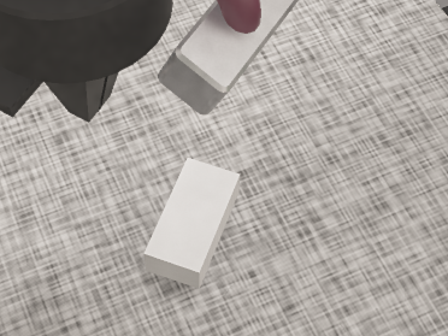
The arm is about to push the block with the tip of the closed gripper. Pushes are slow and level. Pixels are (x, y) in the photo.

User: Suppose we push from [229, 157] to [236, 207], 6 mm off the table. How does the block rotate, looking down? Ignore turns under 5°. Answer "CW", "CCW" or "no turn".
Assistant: CW
